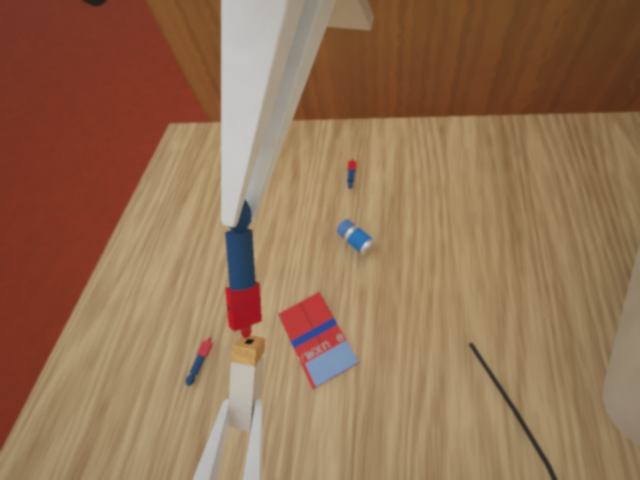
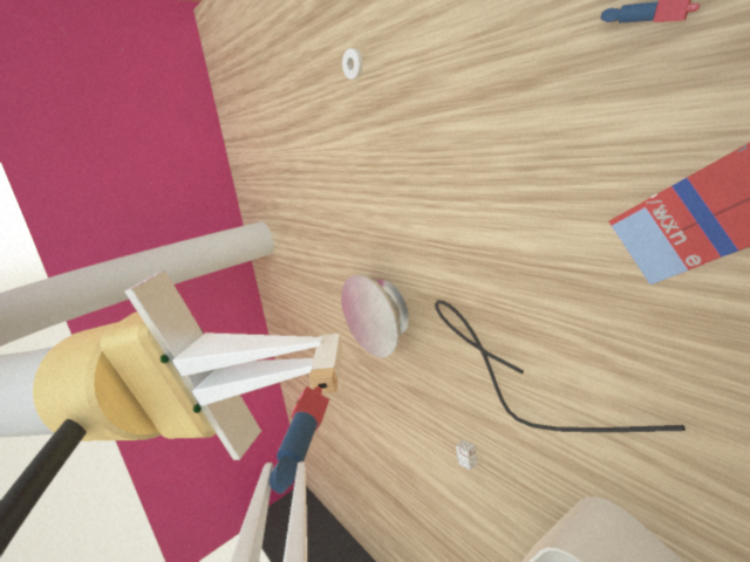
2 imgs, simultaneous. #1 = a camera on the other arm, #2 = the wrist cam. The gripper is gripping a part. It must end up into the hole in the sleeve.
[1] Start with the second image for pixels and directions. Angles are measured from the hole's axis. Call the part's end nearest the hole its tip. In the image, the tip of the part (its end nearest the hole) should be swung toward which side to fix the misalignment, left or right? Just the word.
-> left
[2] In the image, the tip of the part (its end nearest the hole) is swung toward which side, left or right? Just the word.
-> right
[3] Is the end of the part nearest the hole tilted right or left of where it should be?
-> right
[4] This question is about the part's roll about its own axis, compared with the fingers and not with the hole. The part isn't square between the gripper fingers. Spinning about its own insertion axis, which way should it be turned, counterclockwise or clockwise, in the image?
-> counterclockwise
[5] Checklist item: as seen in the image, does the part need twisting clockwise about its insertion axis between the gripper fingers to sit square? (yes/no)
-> No
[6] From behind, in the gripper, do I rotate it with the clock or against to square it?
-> against
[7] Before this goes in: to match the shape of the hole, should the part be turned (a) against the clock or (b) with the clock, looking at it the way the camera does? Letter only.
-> a
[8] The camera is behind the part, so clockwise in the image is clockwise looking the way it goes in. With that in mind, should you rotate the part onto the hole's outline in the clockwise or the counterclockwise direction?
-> Rotate it in the counterclockwise direction.
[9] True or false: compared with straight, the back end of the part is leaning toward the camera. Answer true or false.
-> true
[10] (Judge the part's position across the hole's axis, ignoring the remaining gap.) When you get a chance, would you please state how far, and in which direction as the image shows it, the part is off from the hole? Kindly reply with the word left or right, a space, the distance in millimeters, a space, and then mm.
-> left 1 mm
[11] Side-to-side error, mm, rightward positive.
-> -1 mm
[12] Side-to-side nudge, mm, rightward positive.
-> 1 mm
